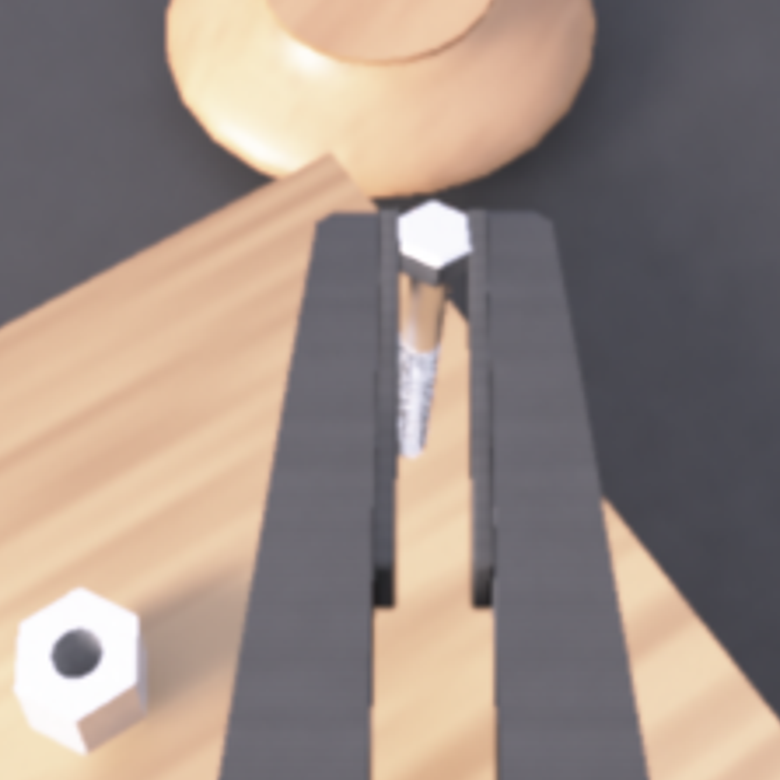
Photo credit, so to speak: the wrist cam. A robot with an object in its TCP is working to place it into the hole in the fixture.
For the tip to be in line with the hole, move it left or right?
left
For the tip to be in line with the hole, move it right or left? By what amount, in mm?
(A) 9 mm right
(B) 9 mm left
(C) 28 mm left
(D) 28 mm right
C
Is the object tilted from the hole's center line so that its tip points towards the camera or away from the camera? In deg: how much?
towards, 2°
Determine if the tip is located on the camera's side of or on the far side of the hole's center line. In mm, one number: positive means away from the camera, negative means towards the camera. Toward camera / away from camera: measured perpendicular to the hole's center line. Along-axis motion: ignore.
6
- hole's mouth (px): [76, 653]
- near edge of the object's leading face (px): [411, 458]
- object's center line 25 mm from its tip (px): [433, 251]
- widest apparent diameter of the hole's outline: 58 px
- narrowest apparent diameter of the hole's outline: 51 px
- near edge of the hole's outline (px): [79, 680]
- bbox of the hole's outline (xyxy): [49, 626, 104, 680]
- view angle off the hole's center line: 24°
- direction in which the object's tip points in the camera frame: [-0.08, 0.69, 0.72]
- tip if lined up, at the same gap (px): [55, 592]
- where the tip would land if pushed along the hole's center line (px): [408, 507]
